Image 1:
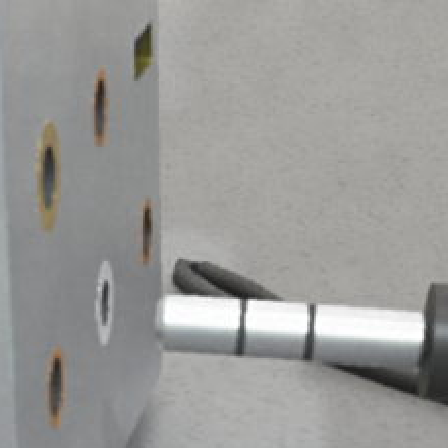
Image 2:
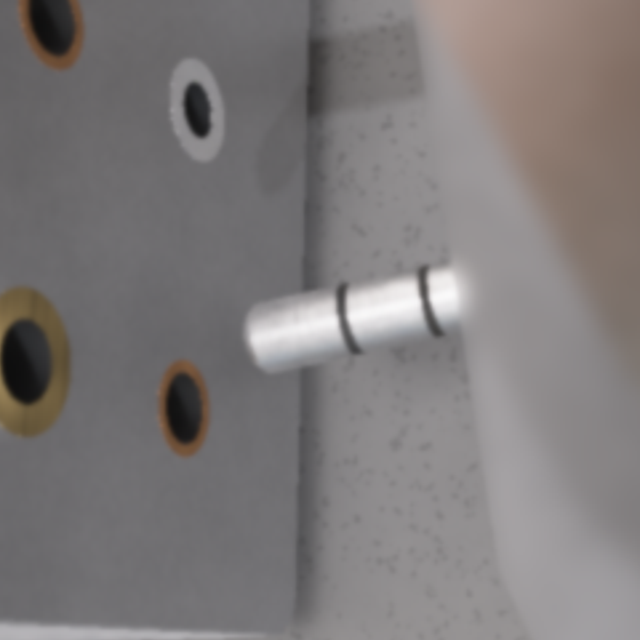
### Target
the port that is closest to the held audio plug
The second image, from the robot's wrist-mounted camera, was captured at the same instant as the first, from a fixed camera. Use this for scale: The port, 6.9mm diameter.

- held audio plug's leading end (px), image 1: (155, 322)
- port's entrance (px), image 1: (55, 387)
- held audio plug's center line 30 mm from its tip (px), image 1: (426, 341)
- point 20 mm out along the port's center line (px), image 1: (232, 394)
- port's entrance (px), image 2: (184, 408)
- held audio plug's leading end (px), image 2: (254, 340)
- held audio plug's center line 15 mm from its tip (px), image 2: (412, 305)
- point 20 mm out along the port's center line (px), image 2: (378, 392)
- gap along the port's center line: 11 mm
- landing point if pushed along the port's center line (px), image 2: (148, 351)
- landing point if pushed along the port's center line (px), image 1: (61, 319)

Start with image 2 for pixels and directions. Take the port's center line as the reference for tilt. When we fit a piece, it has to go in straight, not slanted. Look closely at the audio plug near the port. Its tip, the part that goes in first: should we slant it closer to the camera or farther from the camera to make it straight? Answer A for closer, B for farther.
B

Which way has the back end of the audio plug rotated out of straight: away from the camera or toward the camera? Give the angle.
Away from the camera, 7°

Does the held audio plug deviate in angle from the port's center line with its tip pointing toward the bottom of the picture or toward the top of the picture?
down

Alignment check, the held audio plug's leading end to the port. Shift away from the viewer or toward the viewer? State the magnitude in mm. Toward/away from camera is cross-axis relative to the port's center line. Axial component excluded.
away, 6 mm

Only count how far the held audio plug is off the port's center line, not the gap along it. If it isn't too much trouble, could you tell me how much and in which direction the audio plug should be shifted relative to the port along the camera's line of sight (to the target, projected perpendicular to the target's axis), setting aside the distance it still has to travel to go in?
6 mm away from the camera

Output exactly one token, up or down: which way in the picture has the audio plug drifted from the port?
up

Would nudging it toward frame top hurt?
Yes

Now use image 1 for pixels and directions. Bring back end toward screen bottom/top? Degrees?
Toward screen top, 2°
